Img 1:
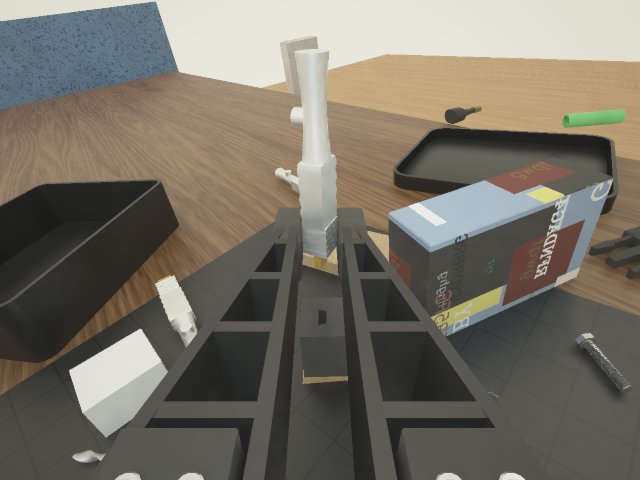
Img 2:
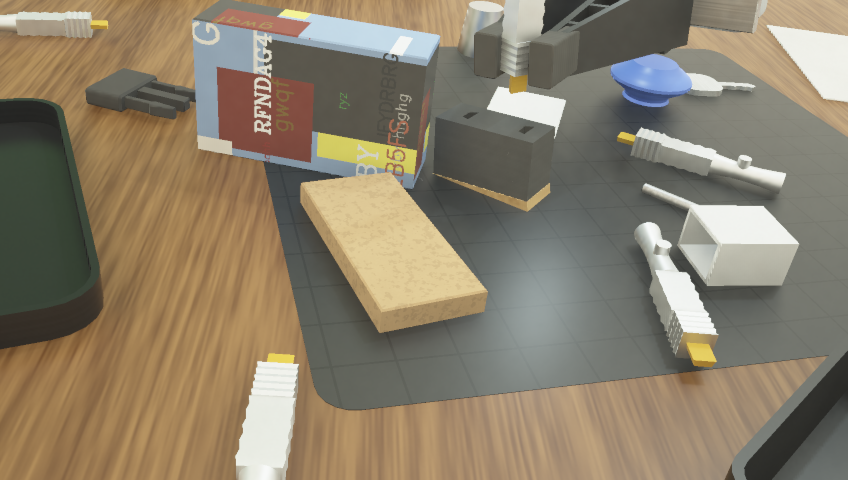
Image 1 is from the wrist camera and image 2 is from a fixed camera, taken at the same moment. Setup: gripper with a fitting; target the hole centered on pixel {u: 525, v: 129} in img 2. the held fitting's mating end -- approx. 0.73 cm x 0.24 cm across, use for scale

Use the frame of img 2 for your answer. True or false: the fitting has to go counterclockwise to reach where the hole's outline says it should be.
True.
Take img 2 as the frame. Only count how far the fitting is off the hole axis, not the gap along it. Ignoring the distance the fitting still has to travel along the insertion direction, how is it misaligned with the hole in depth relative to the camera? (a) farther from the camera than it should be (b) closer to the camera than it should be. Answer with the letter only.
b
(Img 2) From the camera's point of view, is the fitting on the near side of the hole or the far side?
The near side.
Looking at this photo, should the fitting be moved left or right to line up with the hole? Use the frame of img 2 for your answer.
It should be moved right.
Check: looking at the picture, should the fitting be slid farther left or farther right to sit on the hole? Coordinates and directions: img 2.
Farther right
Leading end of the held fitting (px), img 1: [321, 264]
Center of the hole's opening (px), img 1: [322, 316]
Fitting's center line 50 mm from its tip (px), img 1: [315, 139]
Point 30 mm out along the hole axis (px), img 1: [319, 257]
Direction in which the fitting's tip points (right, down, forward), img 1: [0.04, 0.82, 0.57]
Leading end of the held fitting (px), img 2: [516, 91]
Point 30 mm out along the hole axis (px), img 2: [532, 55]
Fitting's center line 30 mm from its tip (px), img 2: [523, 11]
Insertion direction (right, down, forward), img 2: [-0.03, 0.86, 0.50]
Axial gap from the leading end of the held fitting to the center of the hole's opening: 1.85 cm
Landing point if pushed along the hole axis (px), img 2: [512, 137]
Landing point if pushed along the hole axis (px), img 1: [323, 298]
